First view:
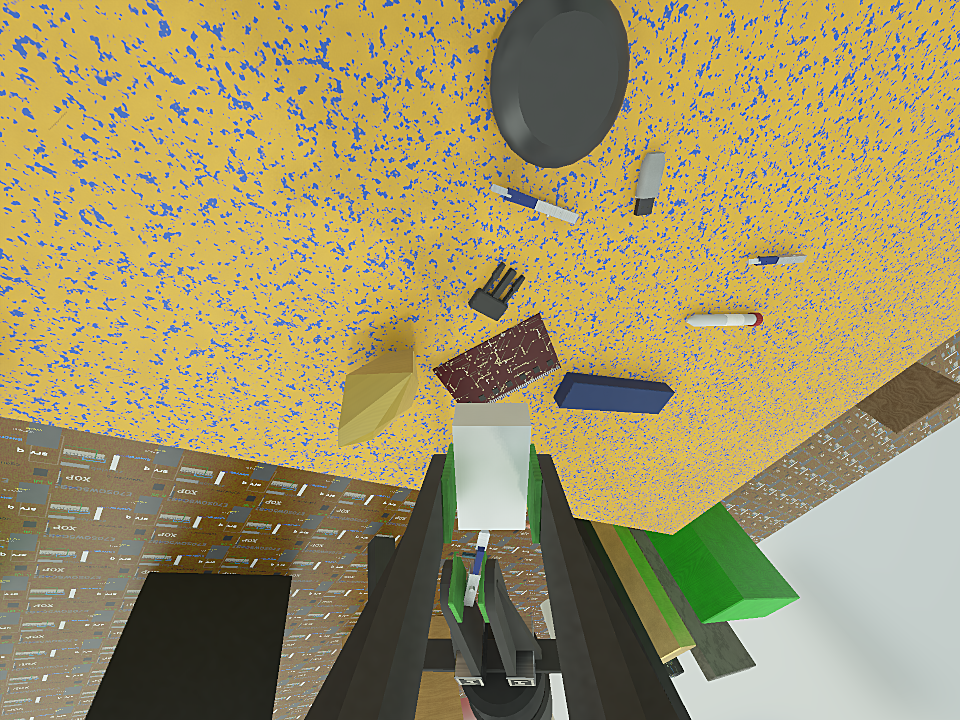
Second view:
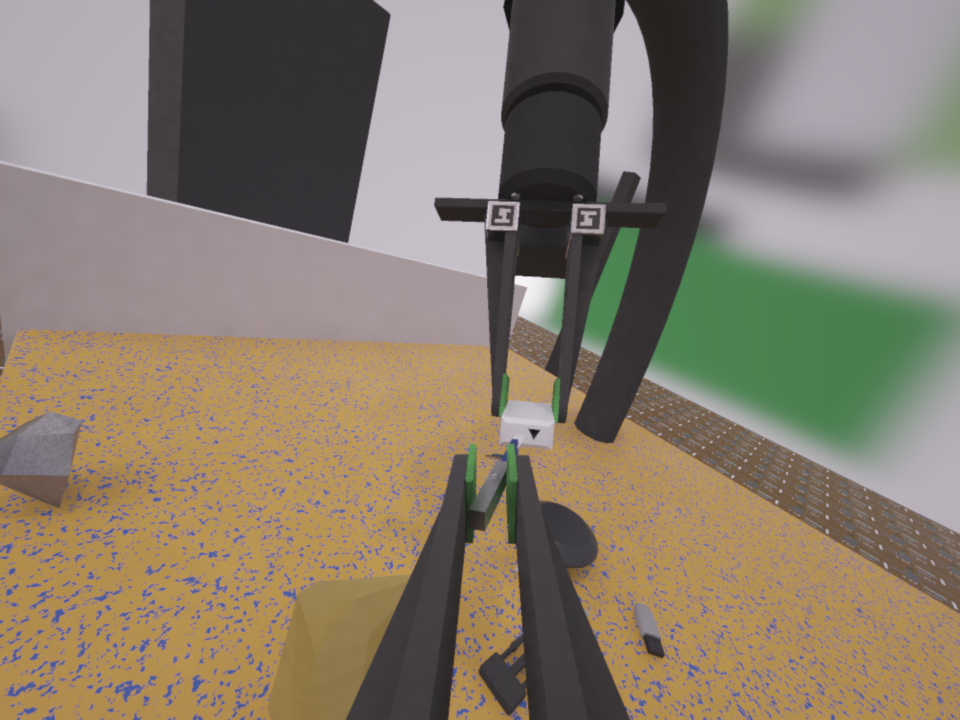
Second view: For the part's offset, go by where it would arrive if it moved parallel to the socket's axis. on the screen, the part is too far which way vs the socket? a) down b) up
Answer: a
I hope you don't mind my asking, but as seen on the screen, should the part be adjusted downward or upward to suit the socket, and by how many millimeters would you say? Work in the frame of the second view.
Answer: Upward, 0.7 mm
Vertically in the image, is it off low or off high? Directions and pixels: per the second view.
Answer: Low
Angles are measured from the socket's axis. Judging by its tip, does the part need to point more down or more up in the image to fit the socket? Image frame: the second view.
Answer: down
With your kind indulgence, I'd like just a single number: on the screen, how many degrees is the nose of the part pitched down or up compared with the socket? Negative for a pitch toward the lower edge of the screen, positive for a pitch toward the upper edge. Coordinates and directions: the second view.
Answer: +8°
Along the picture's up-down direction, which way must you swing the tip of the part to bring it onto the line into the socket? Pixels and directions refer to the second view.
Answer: Downward
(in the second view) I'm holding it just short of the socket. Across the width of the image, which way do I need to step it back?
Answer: To the right.
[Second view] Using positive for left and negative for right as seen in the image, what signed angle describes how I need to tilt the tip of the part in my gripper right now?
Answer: 9°
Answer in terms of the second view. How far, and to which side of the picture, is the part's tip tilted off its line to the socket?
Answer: 9° to the right
